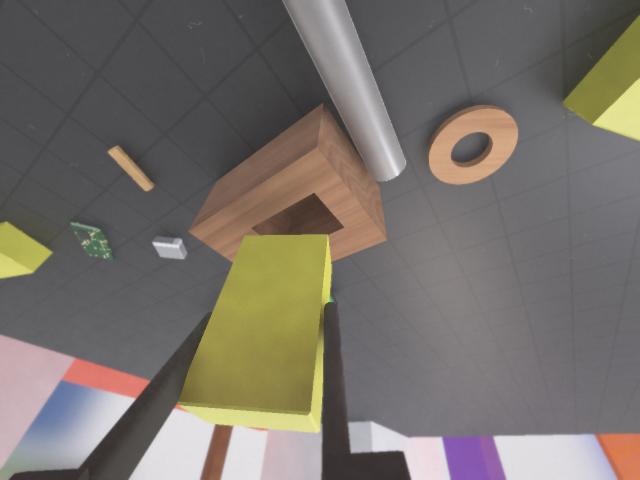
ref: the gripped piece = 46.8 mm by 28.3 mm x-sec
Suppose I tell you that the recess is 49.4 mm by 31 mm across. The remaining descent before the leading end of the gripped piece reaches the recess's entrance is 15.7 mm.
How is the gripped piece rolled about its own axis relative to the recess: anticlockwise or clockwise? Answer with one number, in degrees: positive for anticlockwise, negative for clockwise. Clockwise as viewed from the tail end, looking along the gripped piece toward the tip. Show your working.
Across its tip, its midline runs from (253, 251) to (328, 251)
Matched to the recess, that would run from (263, 263) to (321, 237)
So it's rolled about 30° clockwise
=> -30

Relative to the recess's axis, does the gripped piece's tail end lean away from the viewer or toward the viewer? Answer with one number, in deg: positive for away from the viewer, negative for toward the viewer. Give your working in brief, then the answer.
If it were straight, the gripped piece would be seen about 50° from end-on
It's seen about 49° from end-on
Its tail end leans 50 - 49 = 1° toward the viewer, so its tip points away from the viewer
=> -1

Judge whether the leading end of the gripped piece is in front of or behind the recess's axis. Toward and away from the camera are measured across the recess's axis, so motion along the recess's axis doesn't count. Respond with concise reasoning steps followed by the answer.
Tip at (290, 251), recess at (297, 227)
Gap along the axis ≈ 15.7 mm
Pushed straight in, it lands at (293, 232)
Its miss has a component of 5.3 px away from the viewer
Scale that way ≈ 1.13 px/mm
Offset = 5.3 / 1.13 = 4.7 mm
=> Behind

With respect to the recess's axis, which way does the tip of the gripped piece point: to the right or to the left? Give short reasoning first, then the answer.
Tip at (290, 251)
50 mm back along its center line: (271, 332)
If it were straight, that would be at (275, 333)
The difference has a component of 3.4 px to the left
At about 2.21 px/mm, that's 3.4 / 2.21 = 1.5 mm
Its tail end leans asin(1.5 / 50) = 2° that way, so its tip points to the right
=> Right

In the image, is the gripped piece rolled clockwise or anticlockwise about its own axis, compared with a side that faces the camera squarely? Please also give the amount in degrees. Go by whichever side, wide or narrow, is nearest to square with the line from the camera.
19 degrees anticlockwise
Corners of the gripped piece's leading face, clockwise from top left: (247, 235), (326, 234), (330, 266), (259, 265)
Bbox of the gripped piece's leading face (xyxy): [247, 234, 330, 266]
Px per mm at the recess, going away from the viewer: 1.2
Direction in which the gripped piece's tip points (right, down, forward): [0.09, -0.70, 0.71]
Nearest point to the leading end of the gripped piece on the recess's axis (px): (293, 246)
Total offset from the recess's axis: 4.9 mm
